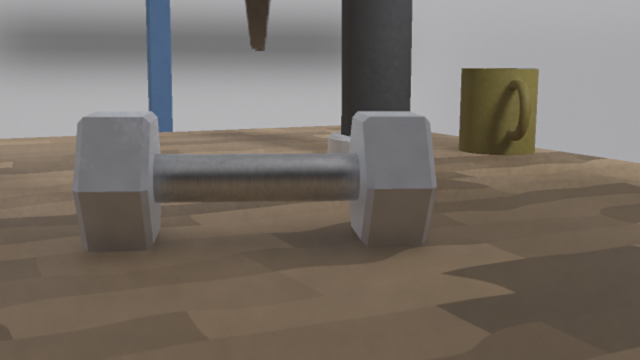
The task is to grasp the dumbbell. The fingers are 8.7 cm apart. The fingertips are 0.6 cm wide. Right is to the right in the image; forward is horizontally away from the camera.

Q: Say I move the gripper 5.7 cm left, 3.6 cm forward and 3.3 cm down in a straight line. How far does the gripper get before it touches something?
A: All the way
